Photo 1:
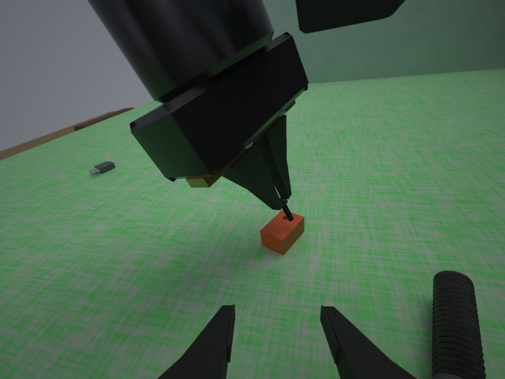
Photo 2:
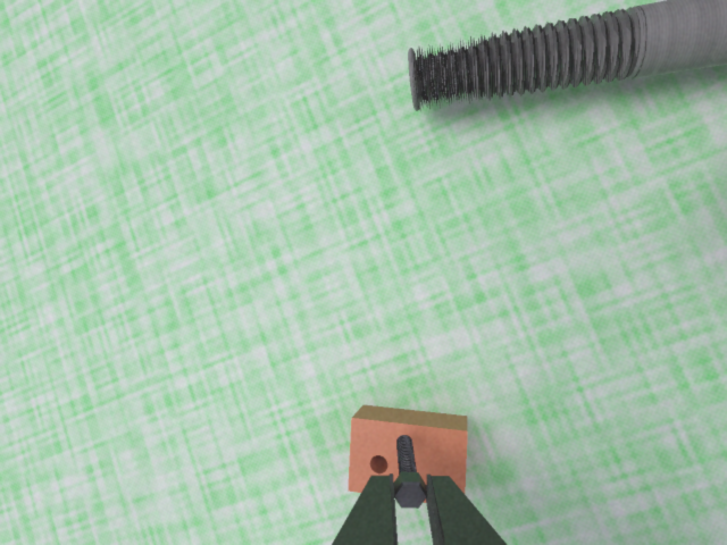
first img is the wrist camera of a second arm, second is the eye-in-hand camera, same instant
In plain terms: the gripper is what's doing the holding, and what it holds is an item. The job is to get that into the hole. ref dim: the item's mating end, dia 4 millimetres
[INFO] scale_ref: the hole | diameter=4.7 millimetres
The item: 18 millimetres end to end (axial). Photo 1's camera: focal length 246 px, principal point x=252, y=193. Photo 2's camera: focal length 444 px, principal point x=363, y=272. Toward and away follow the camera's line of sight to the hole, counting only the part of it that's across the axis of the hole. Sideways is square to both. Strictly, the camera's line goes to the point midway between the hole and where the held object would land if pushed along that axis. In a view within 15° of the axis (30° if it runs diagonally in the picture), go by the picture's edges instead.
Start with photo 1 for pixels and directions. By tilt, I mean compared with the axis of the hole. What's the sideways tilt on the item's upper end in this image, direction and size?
Left, 20°
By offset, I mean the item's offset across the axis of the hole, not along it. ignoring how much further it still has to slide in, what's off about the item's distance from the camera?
it's too close
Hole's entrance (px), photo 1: x=285, y=217
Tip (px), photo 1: x=291, y=219
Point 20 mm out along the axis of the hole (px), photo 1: x=284, y=195
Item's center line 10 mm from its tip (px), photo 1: x=285, y=208
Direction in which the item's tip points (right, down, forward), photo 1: [0.44, 0.77, 0.46]
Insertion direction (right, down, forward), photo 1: [0.11, 0.85, 0.52]
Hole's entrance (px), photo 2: x=378, y=464
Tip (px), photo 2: x=404, y=441
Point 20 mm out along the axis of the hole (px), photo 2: x=361, y=499
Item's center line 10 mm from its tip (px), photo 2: x=407, y=469
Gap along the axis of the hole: 6.7 mm
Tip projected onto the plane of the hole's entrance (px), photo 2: x=407, y=432
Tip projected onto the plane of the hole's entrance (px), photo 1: x=291, y=227
